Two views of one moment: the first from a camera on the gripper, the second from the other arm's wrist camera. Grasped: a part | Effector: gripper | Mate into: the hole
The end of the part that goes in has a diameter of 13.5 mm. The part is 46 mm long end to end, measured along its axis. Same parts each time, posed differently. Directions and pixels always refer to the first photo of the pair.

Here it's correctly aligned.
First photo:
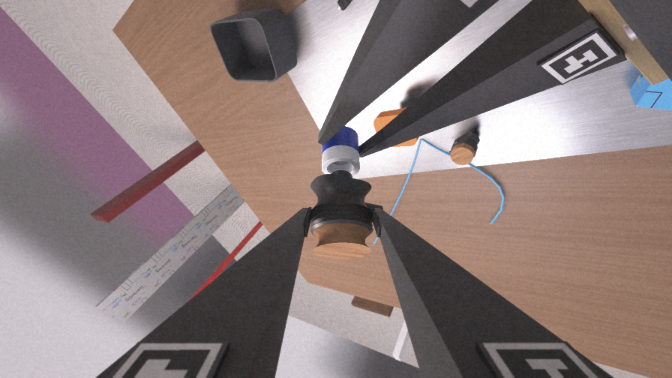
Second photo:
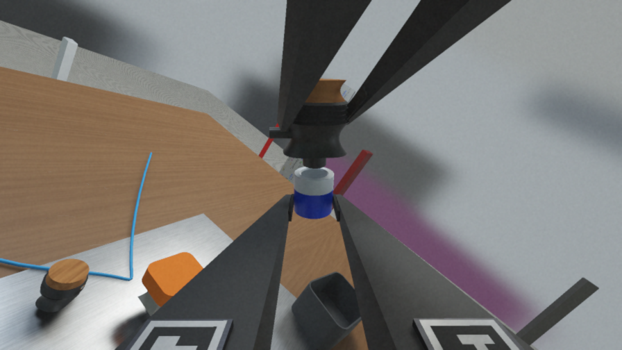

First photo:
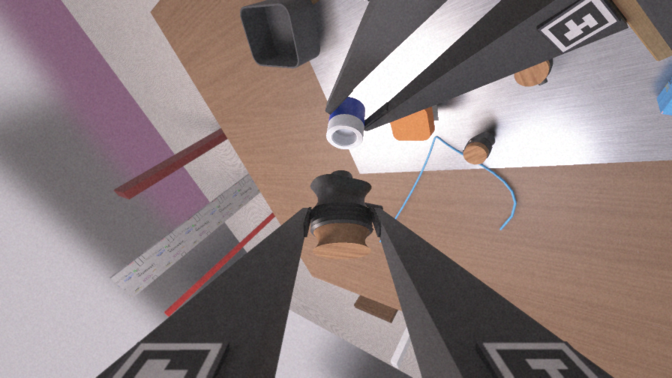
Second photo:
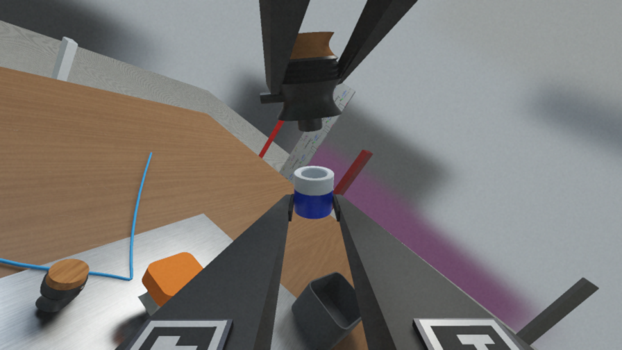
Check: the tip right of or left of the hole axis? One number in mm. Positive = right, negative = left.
0

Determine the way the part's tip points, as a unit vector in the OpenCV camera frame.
[0.00, -0.88, 0.48]

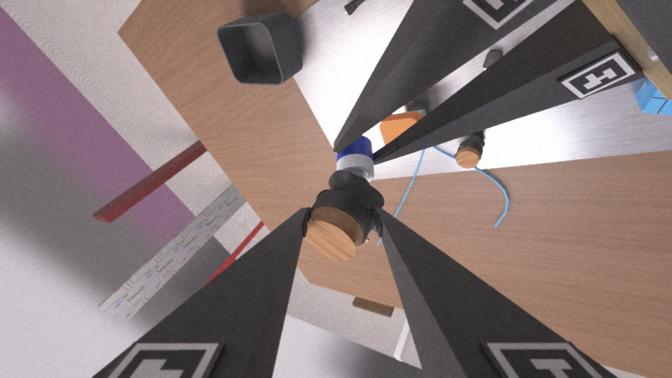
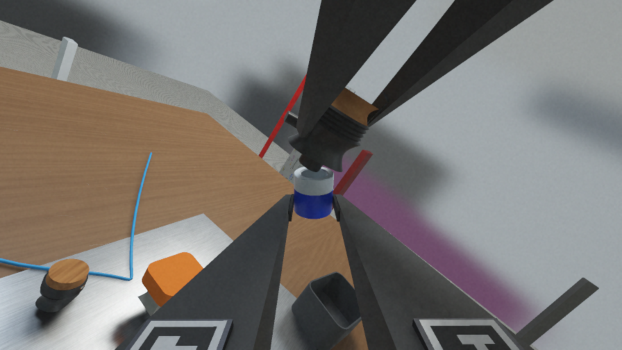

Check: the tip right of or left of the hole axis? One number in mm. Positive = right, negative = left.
3

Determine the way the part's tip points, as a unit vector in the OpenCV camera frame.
[0.41, -0.64, 0.65]

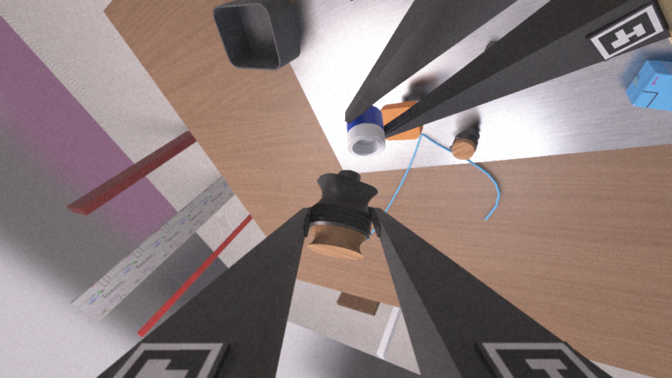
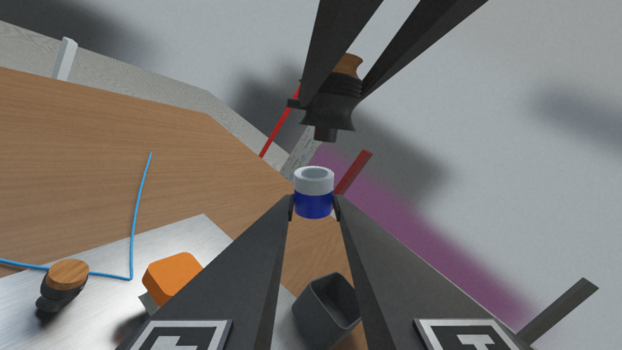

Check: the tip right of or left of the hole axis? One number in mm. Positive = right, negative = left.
-11

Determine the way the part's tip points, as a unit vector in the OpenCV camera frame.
[0.19, -0.90, 0.39]

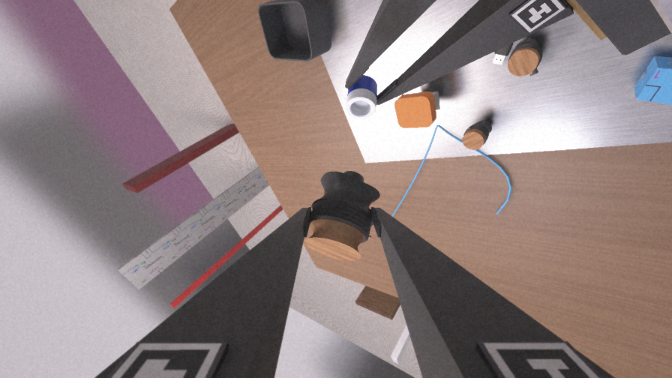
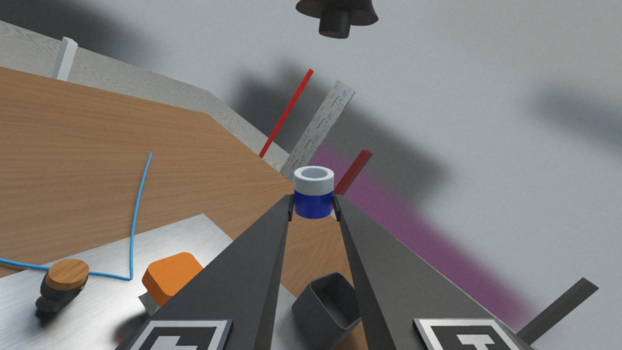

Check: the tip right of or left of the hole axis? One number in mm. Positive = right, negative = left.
0

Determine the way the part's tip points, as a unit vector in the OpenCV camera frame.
[0.26, -0.84, 0.48]

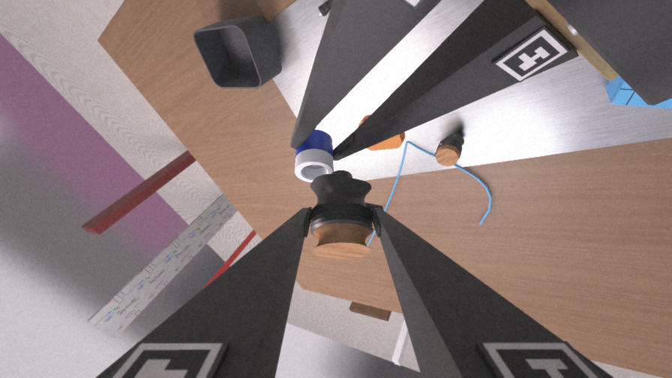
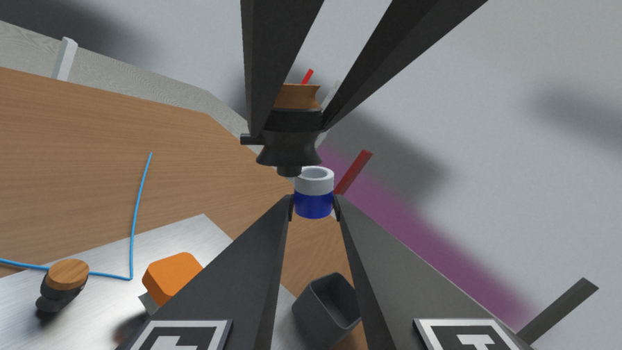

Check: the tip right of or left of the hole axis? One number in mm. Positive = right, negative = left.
16

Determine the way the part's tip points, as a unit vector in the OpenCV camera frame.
[0.00, -0.88, 0.48]
